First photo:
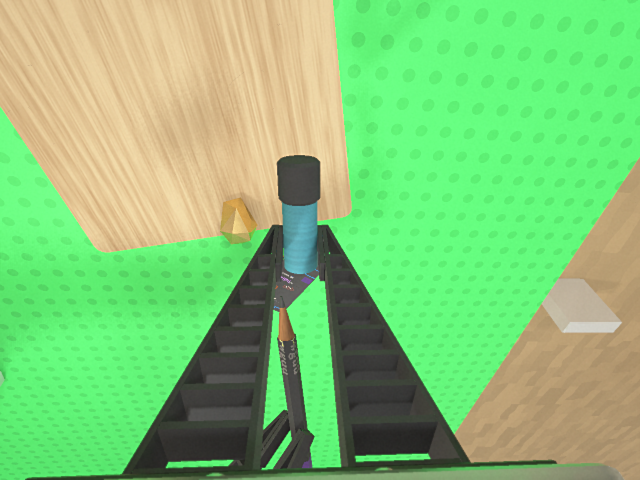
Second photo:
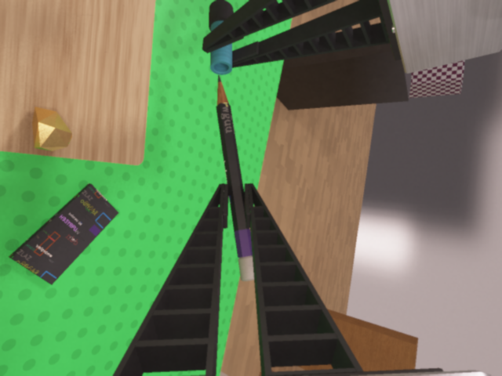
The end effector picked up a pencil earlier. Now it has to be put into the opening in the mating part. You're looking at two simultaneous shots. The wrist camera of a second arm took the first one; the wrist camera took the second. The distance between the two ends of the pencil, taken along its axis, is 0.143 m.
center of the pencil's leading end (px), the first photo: (281, 296)
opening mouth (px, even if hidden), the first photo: (300, 265)
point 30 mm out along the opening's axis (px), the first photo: (302, 312)
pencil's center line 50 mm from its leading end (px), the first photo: (291, 374)
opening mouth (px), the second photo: (221, 68)
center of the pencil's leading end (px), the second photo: (218, 75)
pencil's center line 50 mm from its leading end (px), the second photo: (228, 139)
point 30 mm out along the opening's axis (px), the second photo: (221, 103)
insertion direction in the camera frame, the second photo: [-0.02, -0.97, 0.22]
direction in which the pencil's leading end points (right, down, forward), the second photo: [-0.16, -0.97, 0.21]
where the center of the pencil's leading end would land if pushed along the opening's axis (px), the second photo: (218, 57)
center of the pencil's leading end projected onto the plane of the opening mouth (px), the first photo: (279, 272)
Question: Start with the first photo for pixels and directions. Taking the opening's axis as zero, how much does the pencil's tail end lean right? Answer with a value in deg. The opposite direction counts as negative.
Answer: 4
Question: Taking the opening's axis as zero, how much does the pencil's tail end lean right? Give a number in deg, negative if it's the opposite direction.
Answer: 4
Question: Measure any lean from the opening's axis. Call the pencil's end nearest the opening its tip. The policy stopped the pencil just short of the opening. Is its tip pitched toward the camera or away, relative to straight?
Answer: Its tip is pitched away from the camera.
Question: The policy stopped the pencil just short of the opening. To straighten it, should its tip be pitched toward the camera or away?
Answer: Its tip should be pitched toward the camera.
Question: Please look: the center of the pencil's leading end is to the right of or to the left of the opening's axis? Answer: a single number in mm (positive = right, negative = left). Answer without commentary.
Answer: -11
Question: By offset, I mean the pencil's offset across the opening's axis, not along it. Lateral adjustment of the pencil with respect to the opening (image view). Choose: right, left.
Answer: Right
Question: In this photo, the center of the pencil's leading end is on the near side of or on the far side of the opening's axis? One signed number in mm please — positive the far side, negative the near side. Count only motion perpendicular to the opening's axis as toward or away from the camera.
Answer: -6
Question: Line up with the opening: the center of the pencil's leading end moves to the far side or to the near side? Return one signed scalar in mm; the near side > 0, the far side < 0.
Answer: -6
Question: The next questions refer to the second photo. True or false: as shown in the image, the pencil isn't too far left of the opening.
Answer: False
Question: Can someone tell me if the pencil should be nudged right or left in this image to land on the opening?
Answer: It should be nudged right.
